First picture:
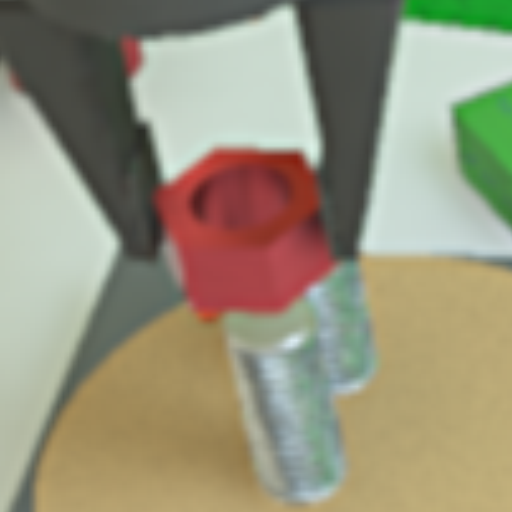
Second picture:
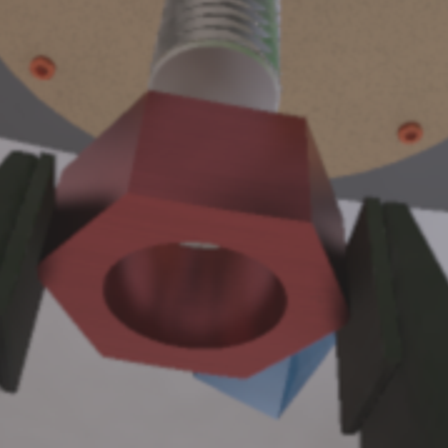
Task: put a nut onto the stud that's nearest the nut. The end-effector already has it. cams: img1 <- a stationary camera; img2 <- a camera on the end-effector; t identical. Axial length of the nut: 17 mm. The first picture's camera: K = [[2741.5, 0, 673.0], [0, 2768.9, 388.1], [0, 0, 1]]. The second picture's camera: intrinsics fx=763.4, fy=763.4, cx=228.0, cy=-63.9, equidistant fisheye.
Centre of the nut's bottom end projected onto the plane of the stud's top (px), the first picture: (268, 327)

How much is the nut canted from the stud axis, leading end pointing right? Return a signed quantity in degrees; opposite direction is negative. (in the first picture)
0
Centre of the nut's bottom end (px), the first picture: (254, 262)
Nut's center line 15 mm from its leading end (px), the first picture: (242, 204)
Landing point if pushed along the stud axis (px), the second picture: (212, 111)
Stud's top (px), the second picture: (213, 97)
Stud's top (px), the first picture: (270, 319)

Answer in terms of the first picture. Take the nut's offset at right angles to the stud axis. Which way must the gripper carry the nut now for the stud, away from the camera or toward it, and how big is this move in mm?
Away from the camera, 3 mm.

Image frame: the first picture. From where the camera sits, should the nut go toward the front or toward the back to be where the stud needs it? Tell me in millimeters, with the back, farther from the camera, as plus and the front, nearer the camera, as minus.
+3 mm
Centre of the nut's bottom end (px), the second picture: (204, 195)

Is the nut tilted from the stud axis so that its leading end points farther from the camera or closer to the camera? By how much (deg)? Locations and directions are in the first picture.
0 degrees
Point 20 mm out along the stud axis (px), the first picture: (253, 244)
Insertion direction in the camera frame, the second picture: [0.04, -0.44, 0.89]
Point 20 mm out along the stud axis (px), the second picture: (203, 196)
